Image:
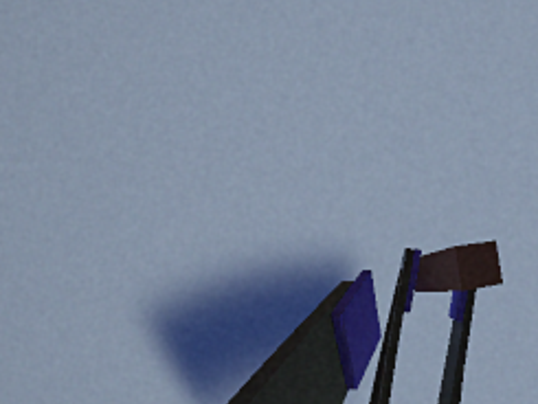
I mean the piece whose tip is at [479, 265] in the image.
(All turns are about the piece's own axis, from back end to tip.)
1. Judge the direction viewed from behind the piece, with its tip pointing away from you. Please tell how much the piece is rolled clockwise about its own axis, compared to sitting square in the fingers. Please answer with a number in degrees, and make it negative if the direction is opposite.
19.6
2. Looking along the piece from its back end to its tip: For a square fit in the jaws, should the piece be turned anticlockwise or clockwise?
Anticlockwise
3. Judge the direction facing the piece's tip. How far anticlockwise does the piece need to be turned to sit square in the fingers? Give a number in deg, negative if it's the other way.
-19.6
